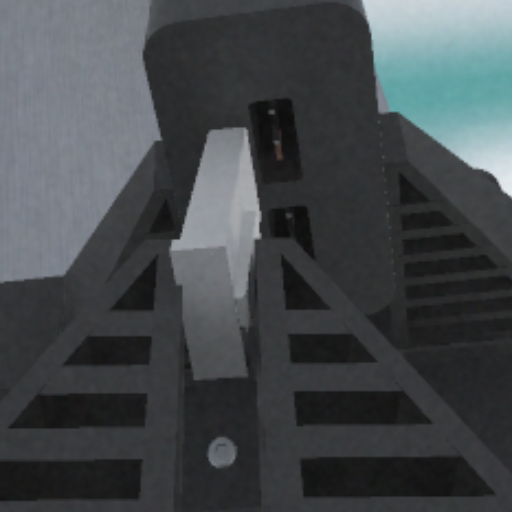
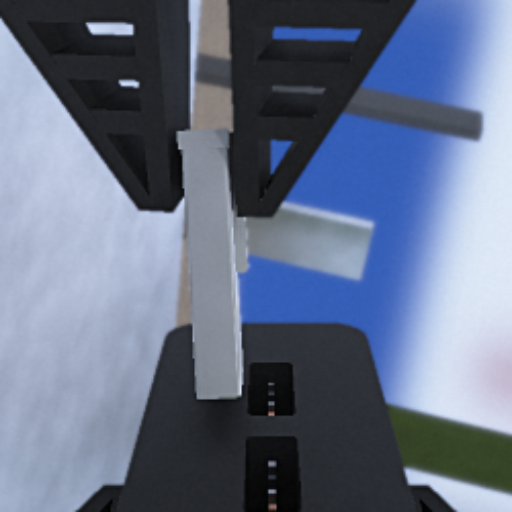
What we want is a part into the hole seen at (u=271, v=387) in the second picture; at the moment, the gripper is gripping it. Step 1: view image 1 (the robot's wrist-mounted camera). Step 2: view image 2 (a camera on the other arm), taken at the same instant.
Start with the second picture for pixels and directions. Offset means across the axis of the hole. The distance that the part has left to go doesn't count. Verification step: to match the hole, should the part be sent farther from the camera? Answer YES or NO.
YES

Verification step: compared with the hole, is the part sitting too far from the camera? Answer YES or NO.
NO

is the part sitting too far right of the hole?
no

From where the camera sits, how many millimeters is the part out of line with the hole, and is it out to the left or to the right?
6 mm, to the left

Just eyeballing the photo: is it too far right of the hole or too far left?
It's too far left.

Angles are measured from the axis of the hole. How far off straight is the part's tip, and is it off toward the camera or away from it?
14°, toward the camera

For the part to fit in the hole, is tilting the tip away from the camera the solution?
Yes

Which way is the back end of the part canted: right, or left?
It's canted left.

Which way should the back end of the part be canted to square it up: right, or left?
It should be canted right.
